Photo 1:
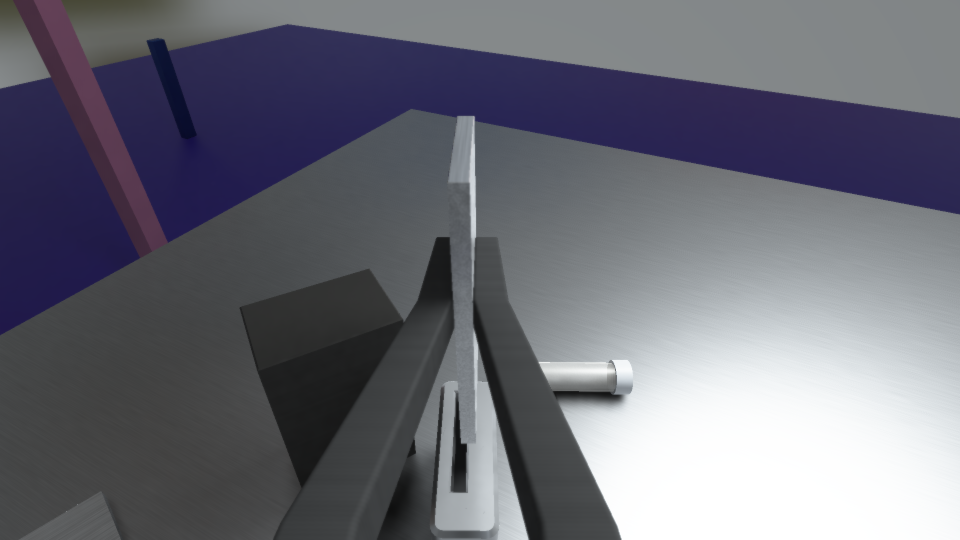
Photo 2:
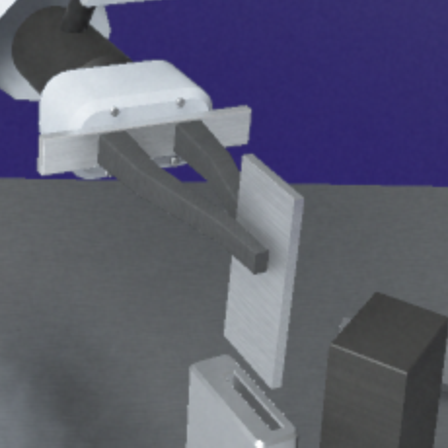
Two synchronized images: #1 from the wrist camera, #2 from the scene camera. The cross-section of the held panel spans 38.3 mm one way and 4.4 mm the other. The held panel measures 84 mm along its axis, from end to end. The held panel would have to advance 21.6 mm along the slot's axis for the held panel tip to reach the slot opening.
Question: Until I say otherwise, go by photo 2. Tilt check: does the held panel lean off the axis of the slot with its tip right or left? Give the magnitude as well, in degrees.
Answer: left, 2°

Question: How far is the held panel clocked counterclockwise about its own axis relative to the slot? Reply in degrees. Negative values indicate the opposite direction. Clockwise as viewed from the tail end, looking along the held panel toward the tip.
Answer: -1

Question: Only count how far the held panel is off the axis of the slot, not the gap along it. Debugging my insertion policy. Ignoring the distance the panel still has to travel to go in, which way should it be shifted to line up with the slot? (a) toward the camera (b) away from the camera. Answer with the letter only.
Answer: b

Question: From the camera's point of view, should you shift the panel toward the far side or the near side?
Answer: The far side
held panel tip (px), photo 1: (470, 392)
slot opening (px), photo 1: (460, 436)
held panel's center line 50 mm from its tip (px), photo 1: (466, 268)
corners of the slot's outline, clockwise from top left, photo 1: (455, 391), (468, 392), (465, 490), (450, 490)
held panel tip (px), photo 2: (251, 360)
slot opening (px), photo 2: (252, 399)
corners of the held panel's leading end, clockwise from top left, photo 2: (223, 335), (232, 333), (280, 387), (271, 389)
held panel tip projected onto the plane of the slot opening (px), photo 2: (248, 404)
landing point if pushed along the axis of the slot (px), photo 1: (469, 431)
